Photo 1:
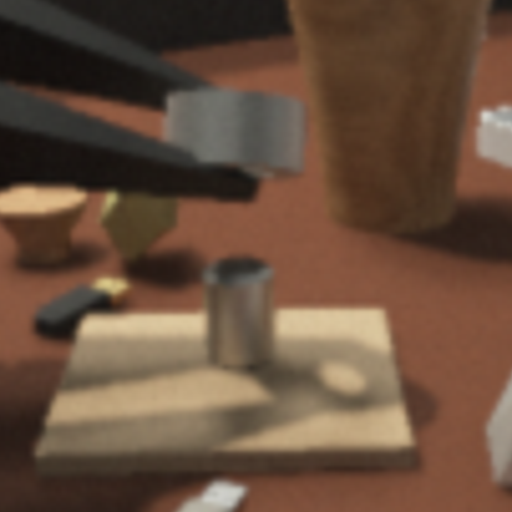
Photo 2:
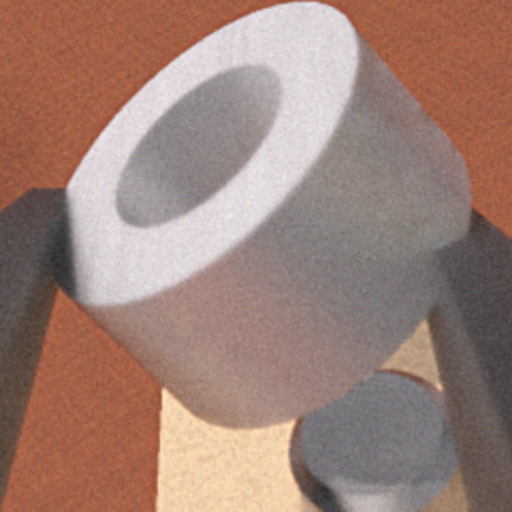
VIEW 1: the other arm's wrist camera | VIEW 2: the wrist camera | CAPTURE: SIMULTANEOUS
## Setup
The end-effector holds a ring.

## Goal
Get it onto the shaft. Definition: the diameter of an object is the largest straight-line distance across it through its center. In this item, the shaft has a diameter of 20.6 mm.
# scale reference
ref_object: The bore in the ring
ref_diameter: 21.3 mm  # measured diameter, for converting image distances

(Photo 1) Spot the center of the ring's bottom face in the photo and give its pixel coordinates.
(233, 171)
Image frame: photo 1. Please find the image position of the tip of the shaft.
(237, 266)
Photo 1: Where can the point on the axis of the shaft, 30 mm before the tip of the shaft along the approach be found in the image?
(232, 165)
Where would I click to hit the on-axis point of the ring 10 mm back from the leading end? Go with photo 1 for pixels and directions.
(235, 136)
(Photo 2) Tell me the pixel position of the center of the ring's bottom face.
(312, 266)
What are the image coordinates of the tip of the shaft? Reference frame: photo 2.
(370, 431)
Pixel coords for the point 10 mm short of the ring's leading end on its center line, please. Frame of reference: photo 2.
(255, 205)
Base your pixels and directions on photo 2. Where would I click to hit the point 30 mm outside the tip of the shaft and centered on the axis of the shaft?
(308, 254)
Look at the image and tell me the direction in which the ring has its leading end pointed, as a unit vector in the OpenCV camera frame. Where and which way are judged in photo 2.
[0.63, 0.71, 0.33]
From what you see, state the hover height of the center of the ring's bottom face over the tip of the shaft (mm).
28.1
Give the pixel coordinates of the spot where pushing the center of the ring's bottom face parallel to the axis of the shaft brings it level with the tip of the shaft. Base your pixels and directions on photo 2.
(370, 431)
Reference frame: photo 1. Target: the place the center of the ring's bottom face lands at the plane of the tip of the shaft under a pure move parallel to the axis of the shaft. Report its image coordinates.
(237, 266)
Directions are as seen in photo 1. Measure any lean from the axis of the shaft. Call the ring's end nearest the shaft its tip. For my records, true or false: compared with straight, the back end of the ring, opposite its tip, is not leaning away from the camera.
False
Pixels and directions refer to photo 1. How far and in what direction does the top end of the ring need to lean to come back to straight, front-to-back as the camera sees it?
22° toward the camera
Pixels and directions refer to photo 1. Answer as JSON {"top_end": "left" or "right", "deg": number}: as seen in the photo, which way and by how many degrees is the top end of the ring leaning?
{"top_end": "right", "deg": 6}
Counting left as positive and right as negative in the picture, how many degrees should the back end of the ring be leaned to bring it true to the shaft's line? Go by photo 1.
6°
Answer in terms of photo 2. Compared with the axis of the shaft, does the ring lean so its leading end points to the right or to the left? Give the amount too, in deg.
21° right
